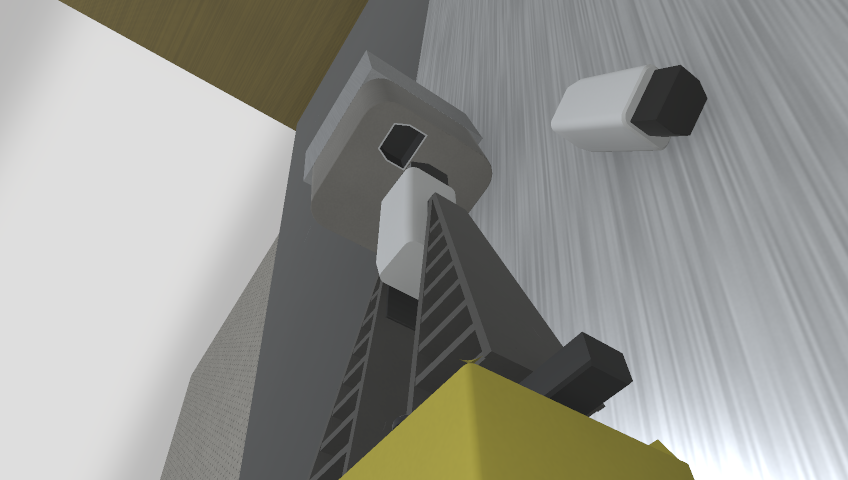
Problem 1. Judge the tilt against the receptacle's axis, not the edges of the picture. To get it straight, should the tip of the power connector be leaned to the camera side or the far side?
Lean it 5° to the far side.
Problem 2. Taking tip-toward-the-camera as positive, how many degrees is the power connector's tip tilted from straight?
5 degrees
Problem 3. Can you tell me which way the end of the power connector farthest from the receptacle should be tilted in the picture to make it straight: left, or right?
Right
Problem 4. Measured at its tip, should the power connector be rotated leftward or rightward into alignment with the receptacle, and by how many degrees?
Leftward, 10°
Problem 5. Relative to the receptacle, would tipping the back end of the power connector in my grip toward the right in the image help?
Yes
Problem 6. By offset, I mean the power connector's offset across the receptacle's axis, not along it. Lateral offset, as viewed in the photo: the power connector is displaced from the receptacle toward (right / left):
Right
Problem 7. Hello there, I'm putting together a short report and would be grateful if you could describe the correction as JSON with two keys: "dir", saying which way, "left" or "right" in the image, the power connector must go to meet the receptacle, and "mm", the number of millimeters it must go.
{"dir": "left", "mm": 1}
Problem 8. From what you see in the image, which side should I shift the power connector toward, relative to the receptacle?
The left
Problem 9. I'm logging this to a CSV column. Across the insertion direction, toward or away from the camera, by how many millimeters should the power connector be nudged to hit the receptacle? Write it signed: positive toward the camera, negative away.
-2
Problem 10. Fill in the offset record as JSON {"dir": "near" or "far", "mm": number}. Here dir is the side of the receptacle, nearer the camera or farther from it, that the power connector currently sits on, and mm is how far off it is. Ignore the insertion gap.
{"dir": "near", "mm": 2}
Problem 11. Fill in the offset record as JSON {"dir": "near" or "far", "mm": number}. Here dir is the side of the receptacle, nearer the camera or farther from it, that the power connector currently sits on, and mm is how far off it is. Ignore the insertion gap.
{"dir": "near", "mm": 2}
